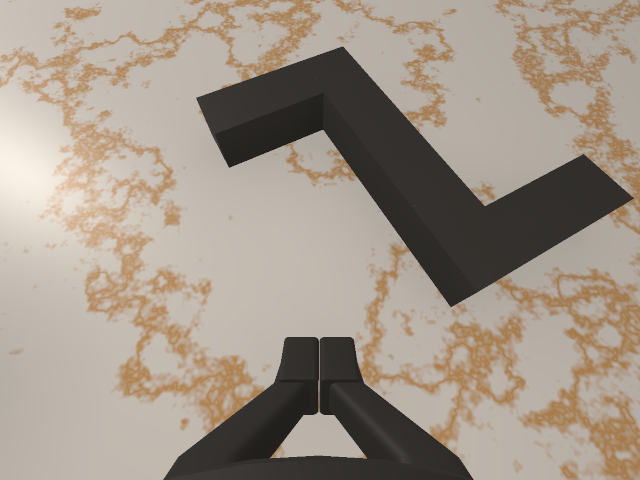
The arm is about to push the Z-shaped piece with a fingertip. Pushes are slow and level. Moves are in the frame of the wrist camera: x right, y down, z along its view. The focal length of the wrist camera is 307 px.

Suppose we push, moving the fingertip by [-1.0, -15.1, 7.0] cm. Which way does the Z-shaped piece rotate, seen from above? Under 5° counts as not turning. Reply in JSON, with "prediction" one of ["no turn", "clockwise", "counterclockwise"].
{"prediction": "clockwise"}

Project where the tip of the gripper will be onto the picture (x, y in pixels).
[301, 23]

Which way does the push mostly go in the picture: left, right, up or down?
up

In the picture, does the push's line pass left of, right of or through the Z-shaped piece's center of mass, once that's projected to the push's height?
Left of it
